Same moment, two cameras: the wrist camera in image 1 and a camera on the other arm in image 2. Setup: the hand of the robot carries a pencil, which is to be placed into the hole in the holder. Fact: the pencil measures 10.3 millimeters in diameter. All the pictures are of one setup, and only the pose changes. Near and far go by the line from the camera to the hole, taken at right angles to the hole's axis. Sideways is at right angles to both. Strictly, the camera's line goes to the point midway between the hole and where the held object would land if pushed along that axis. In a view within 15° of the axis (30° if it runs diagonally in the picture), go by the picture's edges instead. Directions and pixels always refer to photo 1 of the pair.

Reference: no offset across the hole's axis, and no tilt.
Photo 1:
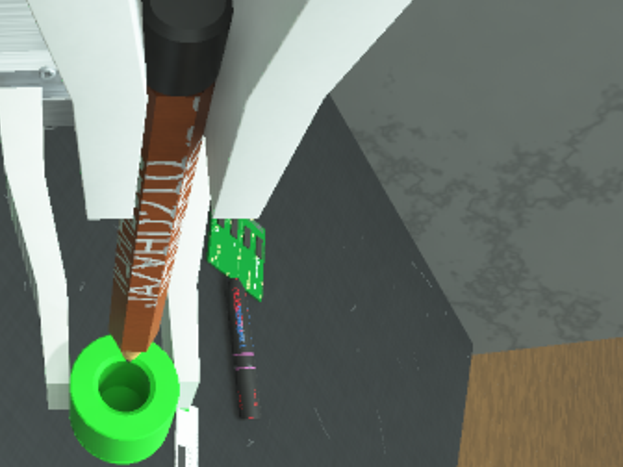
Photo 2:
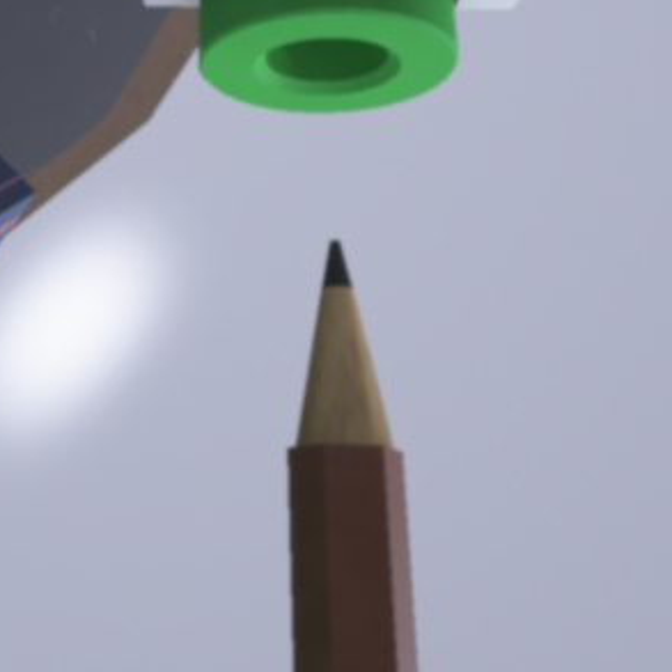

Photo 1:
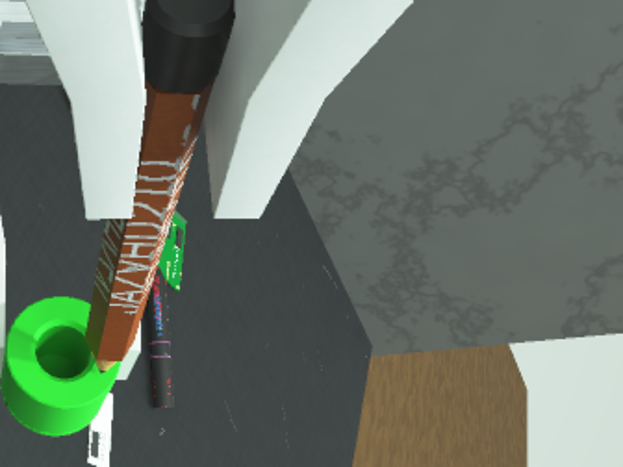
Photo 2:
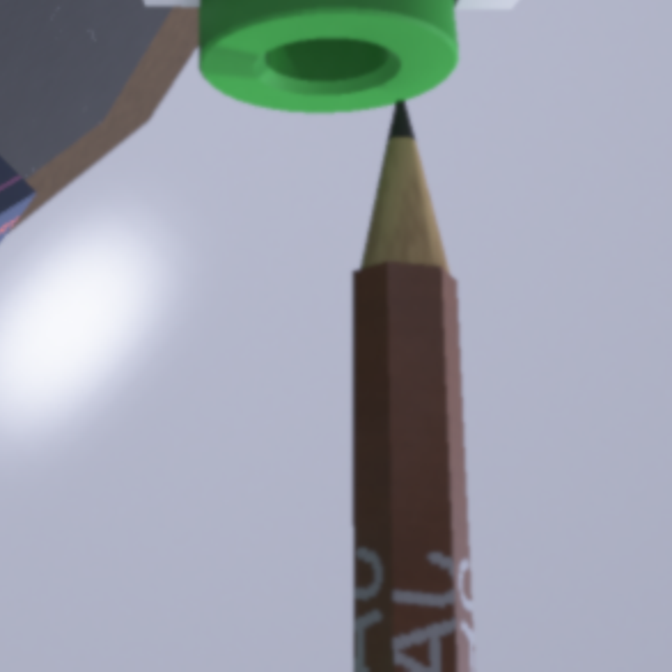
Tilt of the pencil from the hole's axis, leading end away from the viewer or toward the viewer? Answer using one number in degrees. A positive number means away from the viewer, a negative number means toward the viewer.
0
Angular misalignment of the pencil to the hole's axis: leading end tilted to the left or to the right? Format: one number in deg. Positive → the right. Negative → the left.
4
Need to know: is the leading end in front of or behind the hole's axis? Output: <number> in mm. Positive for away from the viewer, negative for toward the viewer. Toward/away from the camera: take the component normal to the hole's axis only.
-1.8

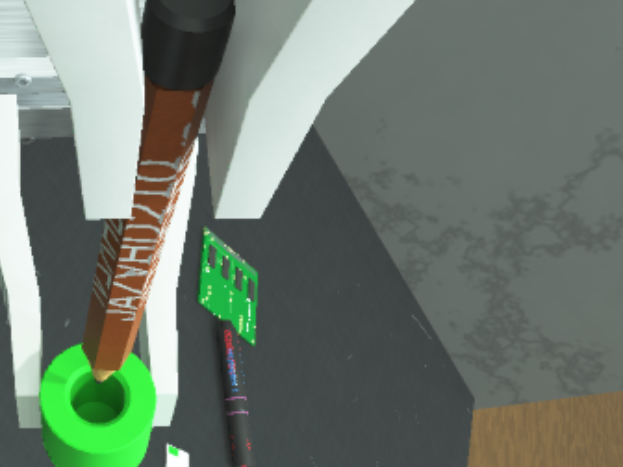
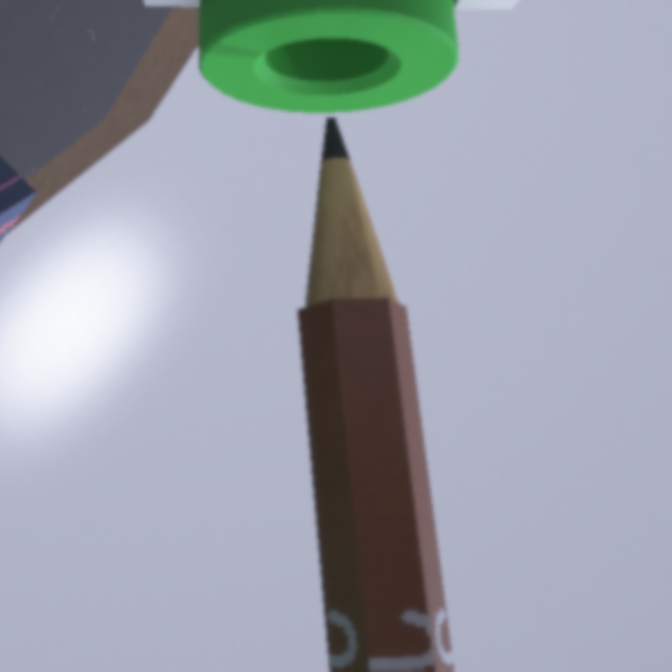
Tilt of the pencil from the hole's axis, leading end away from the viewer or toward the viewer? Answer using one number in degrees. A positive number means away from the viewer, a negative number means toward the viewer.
1
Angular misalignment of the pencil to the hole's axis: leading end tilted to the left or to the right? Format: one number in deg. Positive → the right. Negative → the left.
-4
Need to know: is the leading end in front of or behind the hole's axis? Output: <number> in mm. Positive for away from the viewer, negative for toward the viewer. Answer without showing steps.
0.8

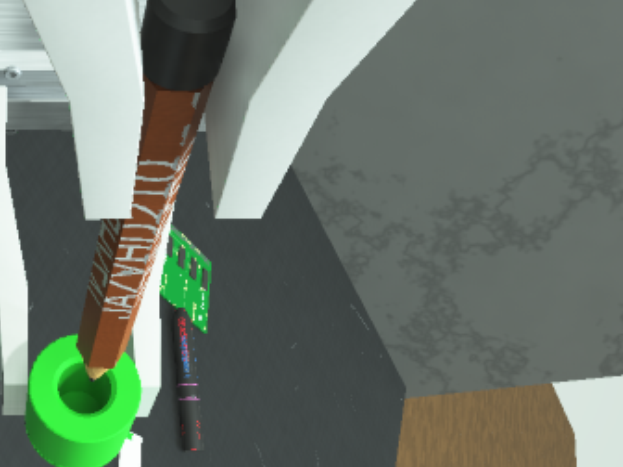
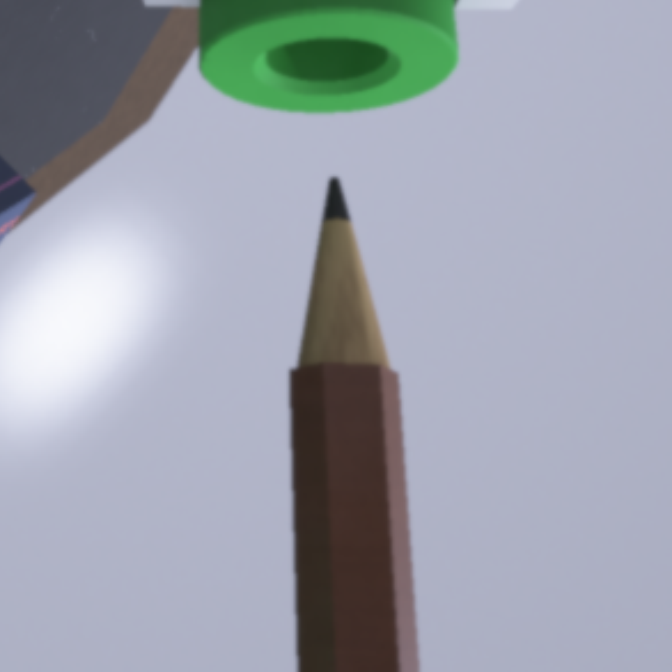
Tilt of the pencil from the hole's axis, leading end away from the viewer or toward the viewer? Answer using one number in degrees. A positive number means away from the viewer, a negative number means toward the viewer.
0
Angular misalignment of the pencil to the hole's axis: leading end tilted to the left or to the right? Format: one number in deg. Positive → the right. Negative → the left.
0
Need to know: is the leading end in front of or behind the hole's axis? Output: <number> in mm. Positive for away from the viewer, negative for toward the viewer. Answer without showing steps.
-2.2
